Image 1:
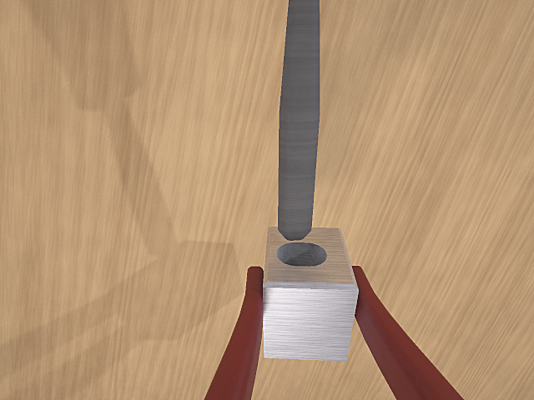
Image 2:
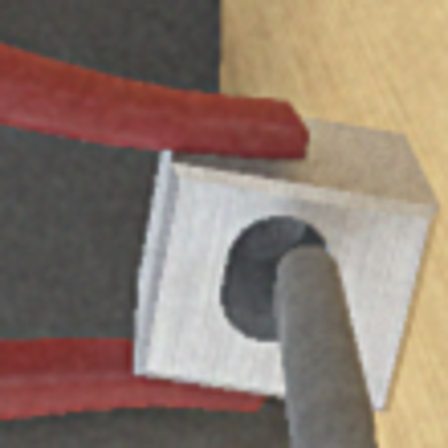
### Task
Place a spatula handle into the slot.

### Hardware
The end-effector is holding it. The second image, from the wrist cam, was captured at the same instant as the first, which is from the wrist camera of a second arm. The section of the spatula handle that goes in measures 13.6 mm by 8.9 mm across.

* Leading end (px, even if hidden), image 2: [305, 280]
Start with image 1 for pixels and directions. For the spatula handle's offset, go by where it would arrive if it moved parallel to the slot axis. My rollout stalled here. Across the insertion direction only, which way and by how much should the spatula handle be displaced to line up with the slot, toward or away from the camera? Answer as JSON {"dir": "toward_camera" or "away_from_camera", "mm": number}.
{"dir": "toward_camera", "mm": 3}
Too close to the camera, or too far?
Too far.
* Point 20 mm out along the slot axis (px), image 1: [303, 210]
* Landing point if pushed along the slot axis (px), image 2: [302, 265]
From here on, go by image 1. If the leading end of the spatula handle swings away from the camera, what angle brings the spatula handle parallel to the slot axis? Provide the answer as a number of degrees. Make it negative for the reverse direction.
-1
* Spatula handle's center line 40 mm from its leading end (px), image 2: [327, 404]
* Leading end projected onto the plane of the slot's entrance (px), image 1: [293, 248]
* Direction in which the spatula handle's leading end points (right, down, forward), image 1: [0.01, 0.88, 0.47]
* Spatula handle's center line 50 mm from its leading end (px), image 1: [299, 111]
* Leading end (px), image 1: [294, 236]
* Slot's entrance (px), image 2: [275, 280]
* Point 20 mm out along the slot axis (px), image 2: [284, 335]
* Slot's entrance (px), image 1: [301, 253]
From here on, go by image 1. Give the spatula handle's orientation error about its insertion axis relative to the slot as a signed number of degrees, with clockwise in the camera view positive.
-8°
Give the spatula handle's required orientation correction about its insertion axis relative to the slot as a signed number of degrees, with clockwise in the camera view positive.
8°
